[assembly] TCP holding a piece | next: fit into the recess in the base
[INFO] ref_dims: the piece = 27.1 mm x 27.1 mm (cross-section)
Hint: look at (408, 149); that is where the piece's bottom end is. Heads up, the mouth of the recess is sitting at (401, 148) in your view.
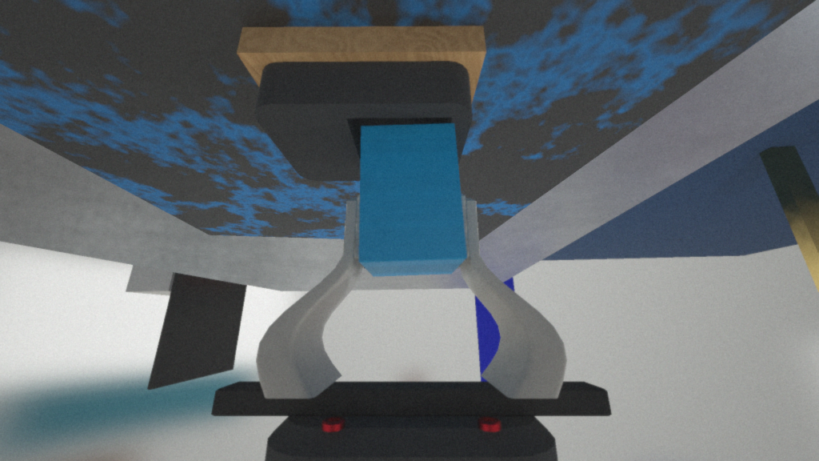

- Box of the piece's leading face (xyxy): [361, 122, 454, 170]
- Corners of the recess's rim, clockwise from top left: (346, 118), (452, 117), (441, 170), (363, 170)
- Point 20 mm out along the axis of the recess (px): (400, 202)
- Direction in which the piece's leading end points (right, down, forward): [-0.04, -0.95, 0.29]
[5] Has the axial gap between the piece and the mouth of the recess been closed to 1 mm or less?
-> Yes
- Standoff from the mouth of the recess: 0.9 mm
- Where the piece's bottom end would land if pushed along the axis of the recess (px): (408, 147)
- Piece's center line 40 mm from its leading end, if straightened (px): (408, 268)
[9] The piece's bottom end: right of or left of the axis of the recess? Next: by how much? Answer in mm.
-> Right, 2.4 mm
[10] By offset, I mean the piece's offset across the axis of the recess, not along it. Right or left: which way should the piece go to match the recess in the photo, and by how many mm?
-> Left, 2.4 mm
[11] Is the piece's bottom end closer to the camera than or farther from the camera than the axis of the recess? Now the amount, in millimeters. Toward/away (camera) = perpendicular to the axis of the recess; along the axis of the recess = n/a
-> Closer, 0.4 mm
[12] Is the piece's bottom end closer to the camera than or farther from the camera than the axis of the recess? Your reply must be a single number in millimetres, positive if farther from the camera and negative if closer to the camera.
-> -0.4
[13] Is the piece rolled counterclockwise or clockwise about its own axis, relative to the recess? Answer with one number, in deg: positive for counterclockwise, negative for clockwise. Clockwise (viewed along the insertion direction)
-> 0
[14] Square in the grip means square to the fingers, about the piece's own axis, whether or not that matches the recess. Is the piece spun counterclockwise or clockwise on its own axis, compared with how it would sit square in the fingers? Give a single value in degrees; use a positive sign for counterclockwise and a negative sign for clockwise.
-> 0
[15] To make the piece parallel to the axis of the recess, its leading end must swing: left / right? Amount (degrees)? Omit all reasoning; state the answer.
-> Right, 2°
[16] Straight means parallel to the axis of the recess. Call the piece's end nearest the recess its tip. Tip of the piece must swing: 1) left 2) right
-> 2
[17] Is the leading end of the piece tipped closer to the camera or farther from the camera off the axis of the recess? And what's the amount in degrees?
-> Closer, 1°
